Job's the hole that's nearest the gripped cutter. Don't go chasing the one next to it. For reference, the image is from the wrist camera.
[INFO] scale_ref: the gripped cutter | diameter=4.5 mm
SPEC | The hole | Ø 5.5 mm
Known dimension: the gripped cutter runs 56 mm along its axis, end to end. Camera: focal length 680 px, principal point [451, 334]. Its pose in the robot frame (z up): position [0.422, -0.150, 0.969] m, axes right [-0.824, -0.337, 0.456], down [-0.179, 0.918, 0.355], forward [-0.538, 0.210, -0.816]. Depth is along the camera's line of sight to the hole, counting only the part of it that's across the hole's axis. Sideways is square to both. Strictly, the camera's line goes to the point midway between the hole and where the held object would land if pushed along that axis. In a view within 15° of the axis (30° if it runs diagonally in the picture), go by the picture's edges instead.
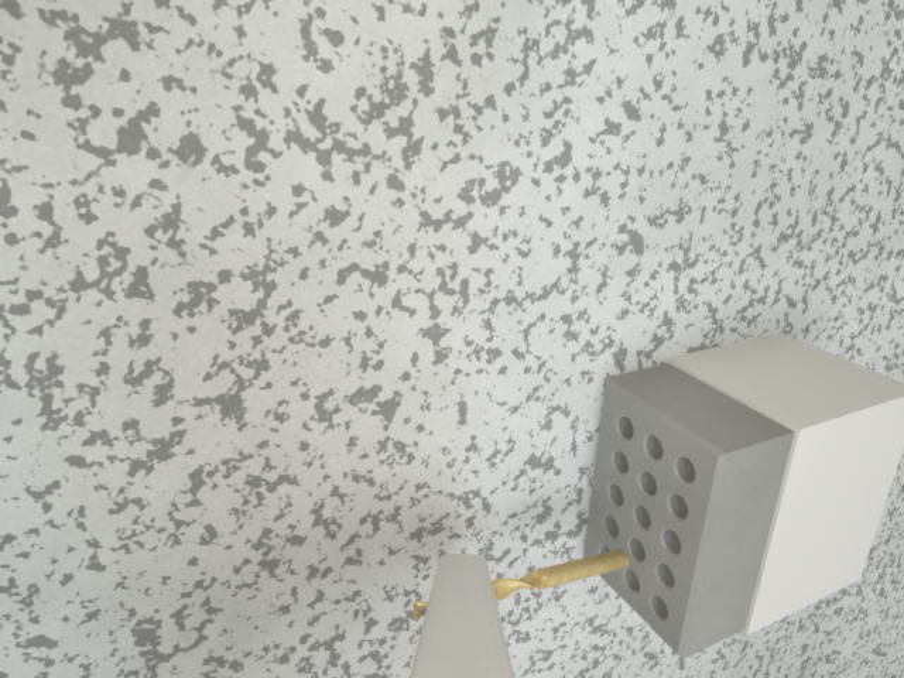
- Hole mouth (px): [636, 550]
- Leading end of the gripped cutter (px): [624, 557]
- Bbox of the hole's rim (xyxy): [628, 538, 644, 561]
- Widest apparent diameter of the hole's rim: 24 px
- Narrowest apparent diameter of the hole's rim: 13 px
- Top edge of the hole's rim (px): [631, 539]
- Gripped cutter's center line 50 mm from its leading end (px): [442, 604]
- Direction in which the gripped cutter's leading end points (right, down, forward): [0.88, -0.04, 0.47]
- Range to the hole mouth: 17.9 cm
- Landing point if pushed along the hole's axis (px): [632, 554]

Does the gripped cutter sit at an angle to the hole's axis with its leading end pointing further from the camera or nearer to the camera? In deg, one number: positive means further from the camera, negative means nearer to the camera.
+5

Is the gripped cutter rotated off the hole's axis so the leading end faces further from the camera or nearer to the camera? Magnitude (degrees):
Further, 5°

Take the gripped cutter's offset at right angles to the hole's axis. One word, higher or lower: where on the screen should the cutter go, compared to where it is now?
higher

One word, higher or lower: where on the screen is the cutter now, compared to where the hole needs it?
lower

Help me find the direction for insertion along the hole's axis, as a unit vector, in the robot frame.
[-0.94, -0.35, 0.00]

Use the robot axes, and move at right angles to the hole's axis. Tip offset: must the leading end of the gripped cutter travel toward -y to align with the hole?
Yes

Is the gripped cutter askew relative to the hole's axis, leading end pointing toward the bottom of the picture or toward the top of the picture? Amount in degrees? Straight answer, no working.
Down, 5°

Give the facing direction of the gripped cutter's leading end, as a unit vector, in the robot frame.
[-0.97, -0.23, 0.00]

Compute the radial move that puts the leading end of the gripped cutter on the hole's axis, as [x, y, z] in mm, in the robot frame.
[0.8, -2.1, 1.0]

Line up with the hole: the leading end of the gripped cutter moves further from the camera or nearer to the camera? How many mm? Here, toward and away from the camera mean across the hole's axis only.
Nearer, 2.4 mm
